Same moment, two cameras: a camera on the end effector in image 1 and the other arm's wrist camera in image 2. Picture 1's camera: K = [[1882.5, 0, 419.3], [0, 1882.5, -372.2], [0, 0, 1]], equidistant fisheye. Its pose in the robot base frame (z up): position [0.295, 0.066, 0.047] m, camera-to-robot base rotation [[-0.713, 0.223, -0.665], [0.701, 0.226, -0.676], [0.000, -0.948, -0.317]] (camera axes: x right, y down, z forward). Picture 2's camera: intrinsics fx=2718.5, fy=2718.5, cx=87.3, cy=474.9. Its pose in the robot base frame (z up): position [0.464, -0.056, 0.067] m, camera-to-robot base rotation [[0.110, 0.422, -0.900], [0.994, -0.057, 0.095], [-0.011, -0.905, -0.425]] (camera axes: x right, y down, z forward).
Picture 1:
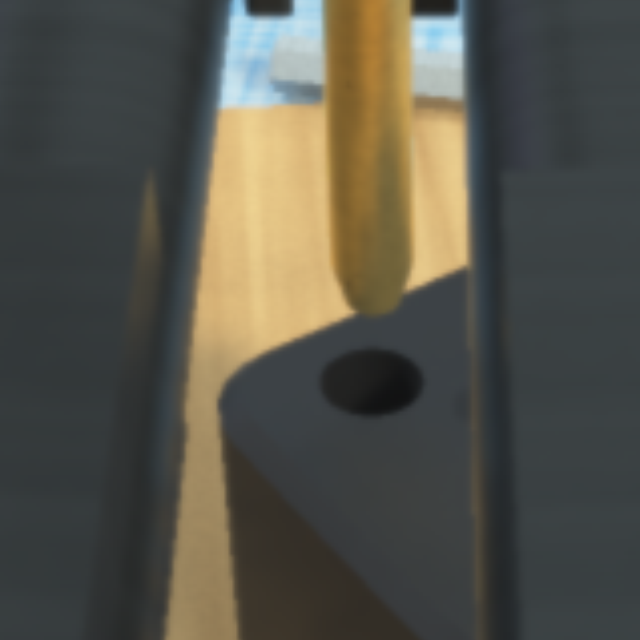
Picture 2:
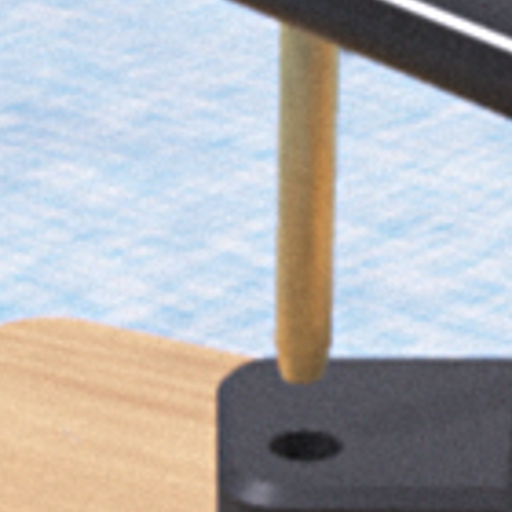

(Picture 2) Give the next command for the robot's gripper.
It's lined up and straight, so push it straight in.
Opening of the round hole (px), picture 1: (371, 381)
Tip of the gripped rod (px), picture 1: (372, 298)
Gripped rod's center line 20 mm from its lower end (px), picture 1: (368, 53)
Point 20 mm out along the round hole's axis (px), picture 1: (367, 153)
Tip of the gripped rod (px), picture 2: (302, 375)
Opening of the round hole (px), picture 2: (305, 446)
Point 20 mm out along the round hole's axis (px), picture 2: (310, 253)
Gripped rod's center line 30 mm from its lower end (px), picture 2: (309, 75)
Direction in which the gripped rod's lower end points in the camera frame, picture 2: [0.01, 0.90, 0.43]
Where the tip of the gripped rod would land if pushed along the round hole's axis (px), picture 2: (300, 443)
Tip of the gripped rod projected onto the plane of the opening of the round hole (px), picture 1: (374, 375)
